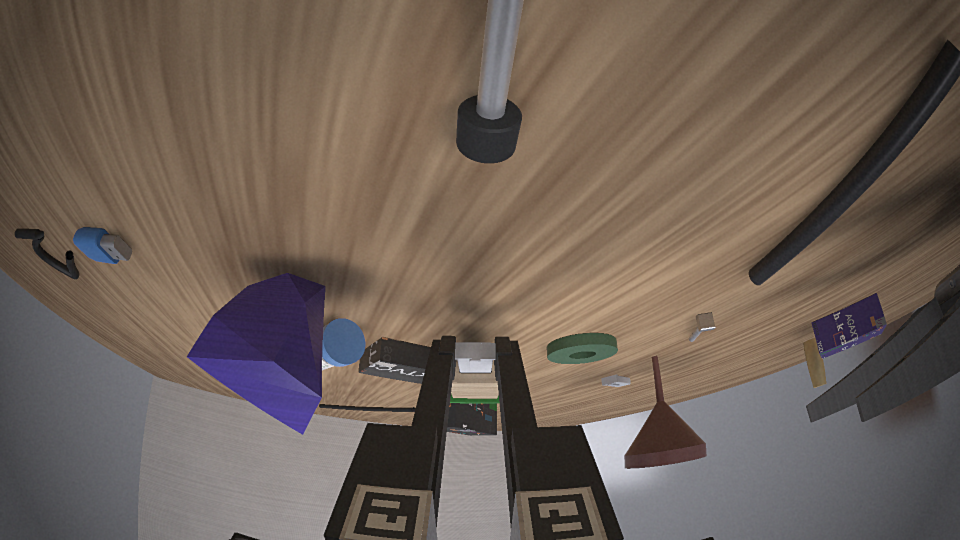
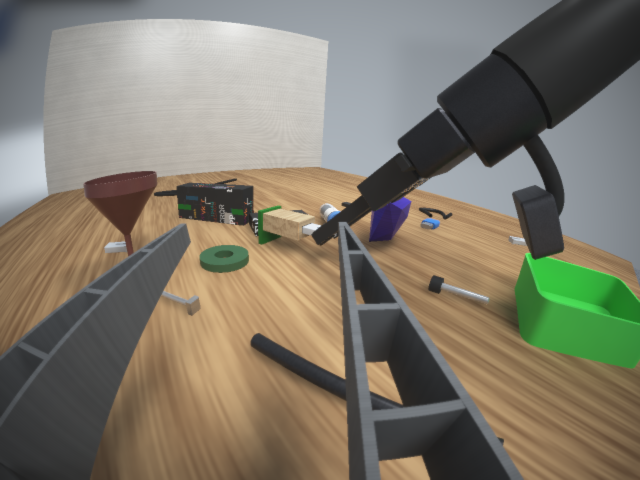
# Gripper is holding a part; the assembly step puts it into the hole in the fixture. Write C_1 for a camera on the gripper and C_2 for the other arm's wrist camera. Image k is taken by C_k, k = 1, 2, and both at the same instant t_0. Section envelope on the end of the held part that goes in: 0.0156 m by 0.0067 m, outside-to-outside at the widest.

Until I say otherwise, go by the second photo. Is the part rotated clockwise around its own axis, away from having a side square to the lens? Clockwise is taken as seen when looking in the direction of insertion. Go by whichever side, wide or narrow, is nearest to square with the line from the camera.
no

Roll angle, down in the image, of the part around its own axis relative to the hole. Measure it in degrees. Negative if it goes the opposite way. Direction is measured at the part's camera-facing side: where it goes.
0

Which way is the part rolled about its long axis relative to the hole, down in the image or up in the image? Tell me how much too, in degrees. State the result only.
0°

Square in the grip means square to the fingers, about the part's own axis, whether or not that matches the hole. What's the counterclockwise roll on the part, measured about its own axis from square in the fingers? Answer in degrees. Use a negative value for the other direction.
0
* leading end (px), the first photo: (475, 366)
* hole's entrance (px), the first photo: (475, 366)
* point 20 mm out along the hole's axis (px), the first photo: (475, 355)
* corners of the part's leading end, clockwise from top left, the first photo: (459, 359), (491, 359), (491, 372), (459, 372)
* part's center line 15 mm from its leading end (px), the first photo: (475, 358)
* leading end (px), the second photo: (307, 228)
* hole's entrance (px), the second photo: (306, 228)
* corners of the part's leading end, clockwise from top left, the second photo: (302, 226), (311, 223), (311, 229), (302, 233)
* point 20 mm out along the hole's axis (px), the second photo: (324, 232)
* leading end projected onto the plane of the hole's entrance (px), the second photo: (306, 228)
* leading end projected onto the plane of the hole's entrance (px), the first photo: (475, 366)
